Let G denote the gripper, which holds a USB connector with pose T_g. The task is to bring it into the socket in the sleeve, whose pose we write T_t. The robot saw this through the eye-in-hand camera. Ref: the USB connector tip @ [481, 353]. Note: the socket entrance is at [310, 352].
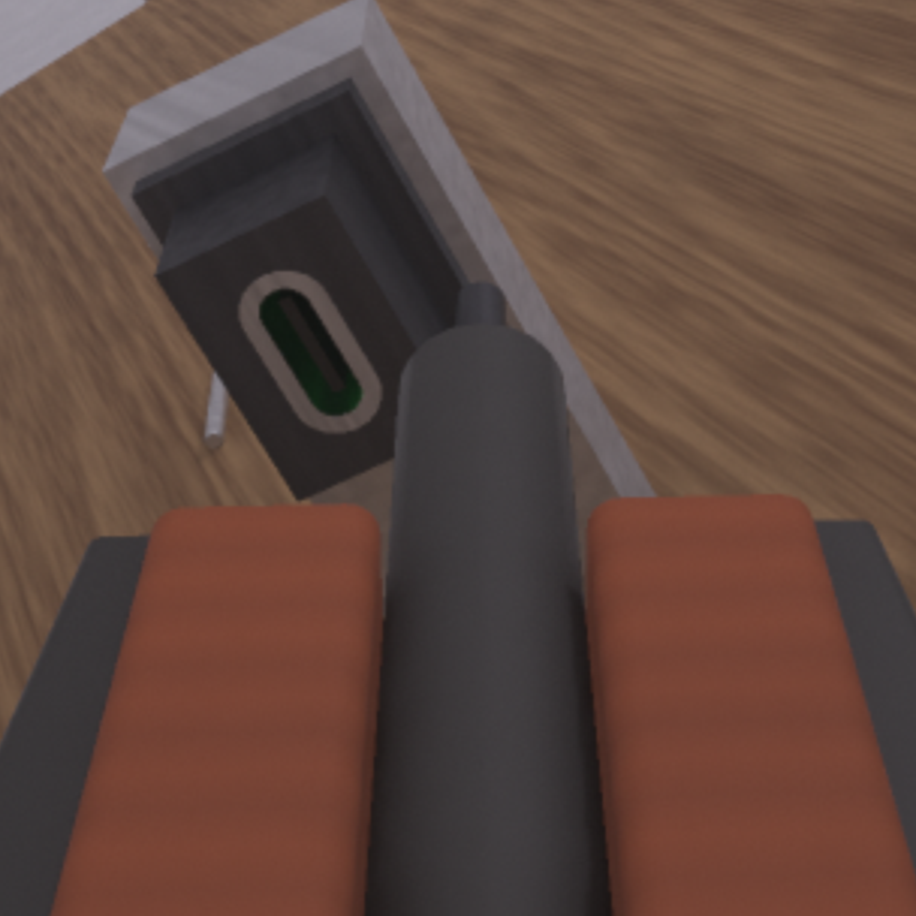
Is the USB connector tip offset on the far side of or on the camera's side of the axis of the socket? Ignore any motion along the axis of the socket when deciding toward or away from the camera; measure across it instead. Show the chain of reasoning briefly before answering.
Tip at [481, 353], socket at [310, 352]
Gap along the axis ≈ 10.6 mm
Pushed straight in, it lands at [480, 248]
Its miss has a component of 114.9 px towards the camera
Scale that way ≈ 15.88 px/mm
Offset = 114.9 / 15.88 = 7.2 mm
=> camera's side

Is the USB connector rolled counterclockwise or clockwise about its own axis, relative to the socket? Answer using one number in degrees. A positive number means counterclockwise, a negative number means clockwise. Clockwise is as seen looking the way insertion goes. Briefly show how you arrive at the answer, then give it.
Across its tip, its midline runs from [456, 353] to [506, 352]
Matched to the socket, that would run from [459, 363] to [503, 342]
So it's rolled about 27° clockwise
=> -27

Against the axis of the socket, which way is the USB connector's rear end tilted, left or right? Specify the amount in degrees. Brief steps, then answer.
Tip at [481, 353]
30 mm back along its center line: [487, 836]
If it were straight, that would be at [487, 836]
The difference has a component of 0.0 px left
At about 29.29 px/mm, that's 0.0 / 29.29 = 0.0 mm
Its rear end leans asin(0.0 / 30) = 0° that way
=> 0°

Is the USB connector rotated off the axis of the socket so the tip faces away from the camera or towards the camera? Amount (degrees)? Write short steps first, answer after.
Tip at [481, 353]
30 mm back along its center line: [487, 836]
If it were straight, that would be at [487, 836]
The difference has a component of 0.0 px away from the camera
At about 23.88 px/mm, that's 0.0 / 23.88 = 0.0 mm
Its rear end leans asin(0.0 / 30) = 0° that way
=> 0°

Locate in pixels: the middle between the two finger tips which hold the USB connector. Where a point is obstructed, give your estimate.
[485, 648]

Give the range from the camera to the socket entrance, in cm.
10.7 cm

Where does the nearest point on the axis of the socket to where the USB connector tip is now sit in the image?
[293, 467]
